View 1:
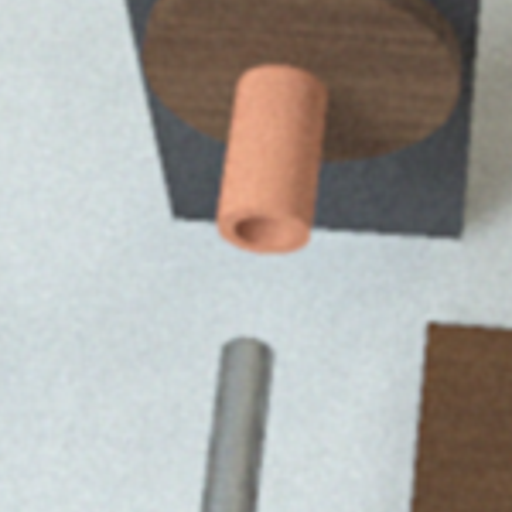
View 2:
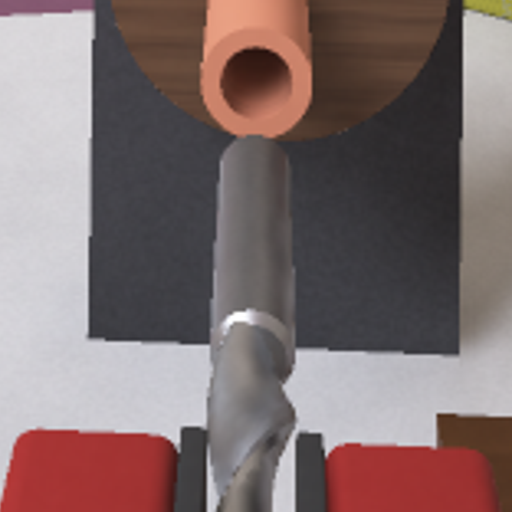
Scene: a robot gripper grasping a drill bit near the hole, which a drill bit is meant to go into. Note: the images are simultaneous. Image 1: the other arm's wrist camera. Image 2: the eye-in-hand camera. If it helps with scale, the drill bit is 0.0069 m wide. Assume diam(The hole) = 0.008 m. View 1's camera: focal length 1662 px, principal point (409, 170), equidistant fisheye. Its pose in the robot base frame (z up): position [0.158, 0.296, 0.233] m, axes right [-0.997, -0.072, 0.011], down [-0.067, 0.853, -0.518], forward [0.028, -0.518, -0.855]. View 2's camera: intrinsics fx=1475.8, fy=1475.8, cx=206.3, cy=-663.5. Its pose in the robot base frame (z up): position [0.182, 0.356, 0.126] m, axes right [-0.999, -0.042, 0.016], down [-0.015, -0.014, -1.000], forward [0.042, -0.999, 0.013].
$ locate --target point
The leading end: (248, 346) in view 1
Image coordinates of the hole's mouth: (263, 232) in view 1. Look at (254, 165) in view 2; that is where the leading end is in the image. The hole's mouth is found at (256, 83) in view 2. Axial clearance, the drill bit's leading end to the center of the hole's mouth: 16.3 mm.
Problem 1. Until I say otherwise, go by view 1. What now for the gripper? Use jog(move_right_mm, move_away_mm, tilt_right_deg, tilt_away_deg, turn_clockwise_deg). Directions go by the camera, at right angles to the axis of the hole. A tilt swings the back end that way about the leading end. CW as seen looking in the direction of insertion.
jog(0.0, -0.1, 0, 0, 0)
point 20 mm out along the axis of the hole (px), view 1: (245, 373)
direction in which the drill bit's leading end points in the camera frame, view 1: [0.07, -0.85, 0.52]
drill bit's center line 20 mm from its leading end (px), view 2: (253, 294)
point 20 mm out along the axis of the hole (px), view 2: (254, 185)
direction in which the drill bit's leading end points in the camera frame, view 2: [0.04, 0.01, 1.00]
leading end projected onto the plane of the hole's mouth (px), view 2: (256, 84)
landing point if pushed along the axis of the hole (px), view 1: (263, 232)

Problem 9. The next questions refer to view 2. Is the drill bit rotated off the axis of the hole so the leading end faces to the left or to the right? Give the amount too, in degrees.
left, 0.1 degrees
